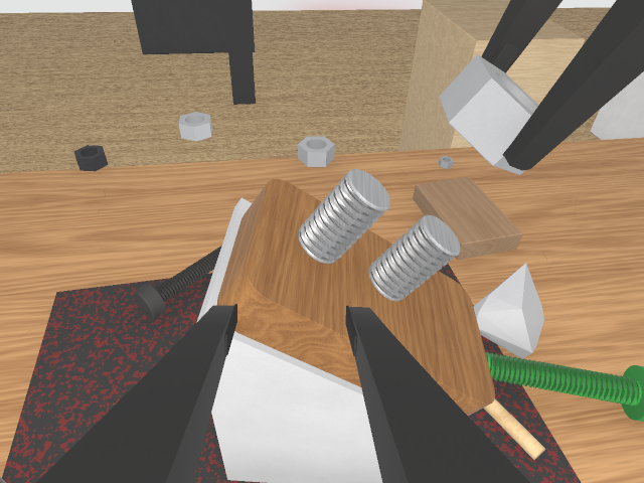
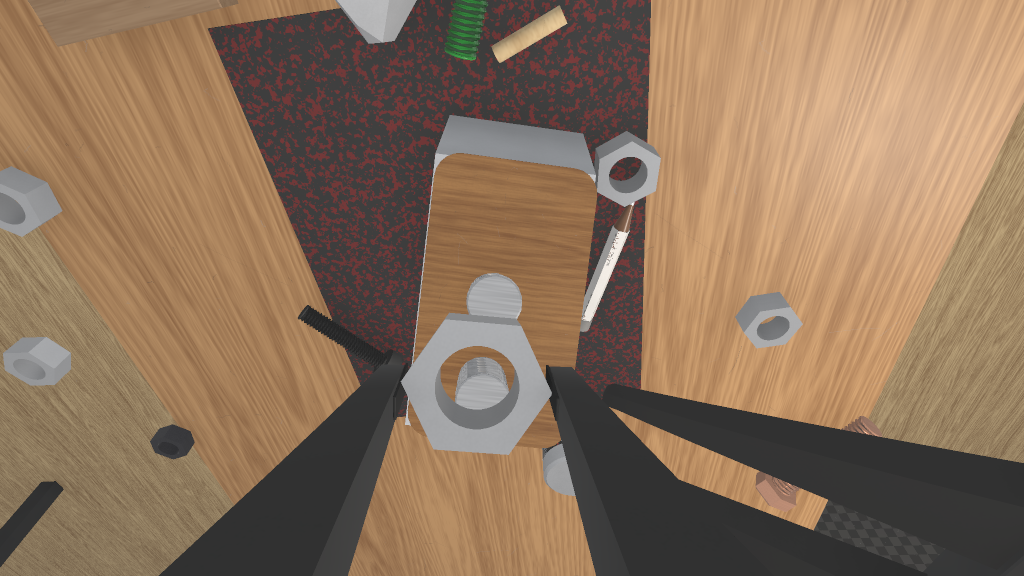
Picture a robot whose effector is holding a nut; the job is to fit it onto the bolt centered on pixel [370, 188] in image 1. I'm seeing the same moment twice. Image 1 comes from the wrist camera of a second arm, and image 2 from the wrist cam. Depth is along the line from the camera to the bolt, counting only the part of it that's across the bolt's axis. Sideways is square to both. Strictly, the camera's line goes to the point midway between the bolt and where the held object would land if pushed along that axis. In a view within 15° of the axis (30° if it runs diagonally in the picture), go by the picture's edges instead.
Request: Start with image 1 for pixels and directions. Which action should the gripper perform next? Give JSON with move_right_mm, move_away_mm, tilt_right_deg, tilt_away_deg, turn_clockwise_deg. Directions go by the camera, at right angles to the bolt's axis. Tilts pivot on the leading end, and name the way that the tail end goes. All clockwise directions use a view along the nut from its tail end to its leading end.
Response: {"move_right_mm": -13.8, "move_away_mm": -11.0, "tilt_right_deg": 0, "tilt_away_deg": 0, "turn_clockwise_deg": 0}
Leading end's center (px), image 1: [478, 135]
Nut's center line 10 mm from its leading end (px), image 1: [502, 112]
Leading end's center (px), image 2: [477, 372]
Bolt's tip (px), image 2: [482, 401]
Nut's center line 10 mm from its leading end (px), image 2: [477, 381]
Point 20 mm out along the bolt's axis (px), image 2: [482, 418]
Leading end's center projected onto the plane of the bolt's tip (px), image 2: [478, 351]
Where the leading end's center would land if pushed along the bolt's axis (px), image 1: [406, 205]
